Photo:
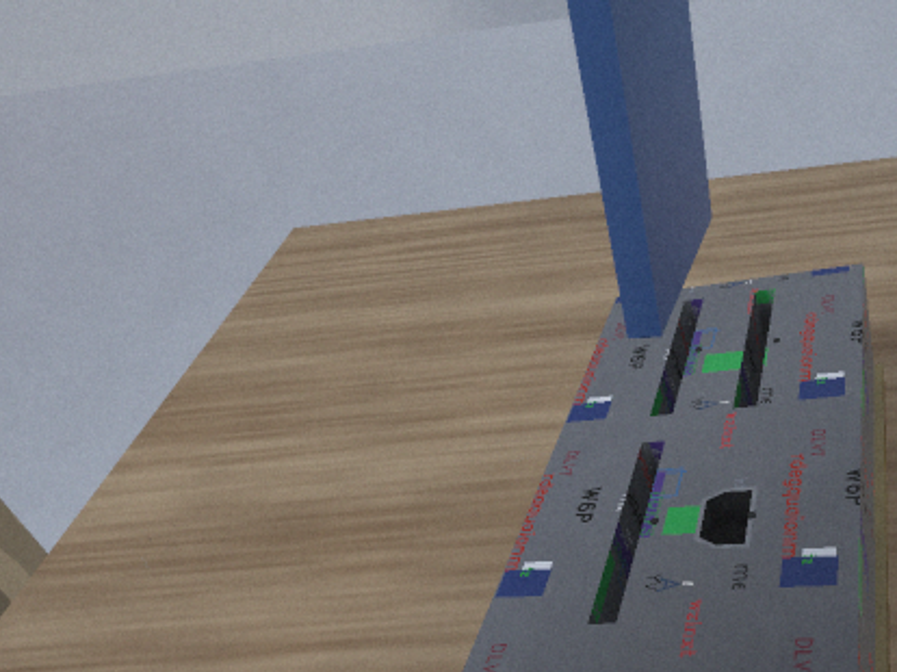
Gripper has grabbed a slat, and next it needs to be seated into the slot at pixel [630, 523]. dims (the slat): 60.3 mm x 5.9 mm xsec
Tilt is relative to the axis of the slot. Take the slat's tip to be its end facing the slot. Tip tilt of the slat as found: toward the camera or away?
As found, the tip is tilted 5° toward the camera.
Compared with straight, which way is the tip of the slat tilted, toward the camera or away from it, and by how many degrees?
Toward the camera, 5°
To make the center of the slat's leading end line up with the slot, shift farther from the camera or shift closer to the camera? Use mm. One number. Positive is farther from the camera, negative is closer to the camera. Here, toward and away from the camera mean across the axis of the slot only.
-2.3
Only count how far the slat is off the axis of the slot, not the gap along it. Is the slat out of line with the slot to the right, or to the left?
right
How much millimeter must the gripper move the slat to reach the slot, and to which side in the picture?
25.1 mm to the left
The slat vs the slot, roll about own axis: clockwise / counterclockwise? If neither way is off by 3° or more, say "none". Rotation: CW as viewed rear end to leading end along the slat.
none
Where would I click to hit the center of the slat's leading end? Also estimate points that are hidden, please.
(675, 270)
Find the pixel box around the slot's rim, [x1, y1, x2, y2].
[587, 440, 665, 624]
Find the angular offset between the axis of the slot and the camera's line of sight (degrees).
50
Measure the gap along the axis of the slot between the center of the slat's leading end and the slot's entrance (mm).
56.0
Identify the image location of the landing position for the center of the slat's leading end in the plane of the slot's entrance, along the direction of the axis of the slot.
(730, 485)
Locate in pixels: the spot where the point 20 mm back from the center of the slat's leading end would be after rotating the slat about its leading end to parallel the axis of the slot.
(650, 170)
